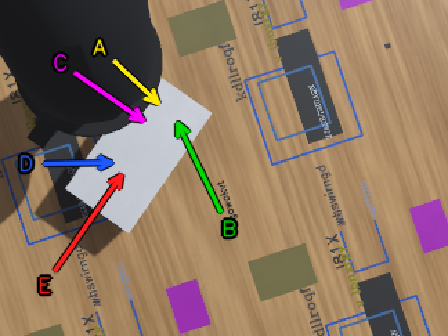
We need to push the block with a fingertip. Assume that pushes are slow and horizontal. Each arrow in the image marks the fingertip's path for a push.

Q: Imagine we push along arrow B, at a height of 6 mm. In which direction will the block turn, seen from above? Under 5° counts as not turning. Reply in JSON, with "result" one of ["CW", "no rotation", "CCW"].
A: {"result": "CCW"}

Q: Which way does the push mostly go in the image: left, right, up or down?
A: up

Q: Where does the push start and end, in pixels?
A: From [220, 211] to [177, 123]
